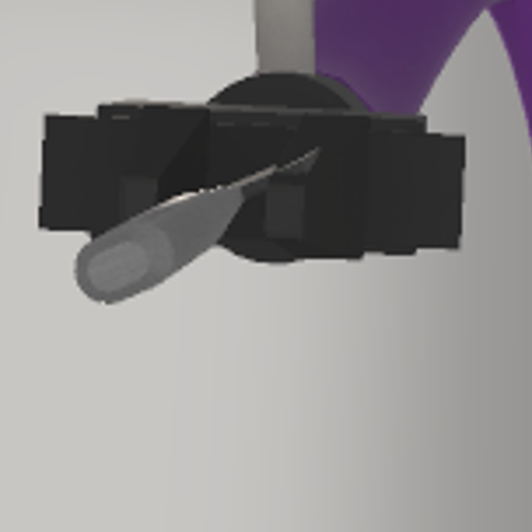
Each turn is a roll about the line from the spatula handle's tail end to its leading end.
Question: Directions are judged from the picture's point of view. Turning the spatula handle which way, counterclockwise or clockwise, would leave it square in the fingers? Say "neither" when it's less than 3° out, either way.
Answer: clockwise
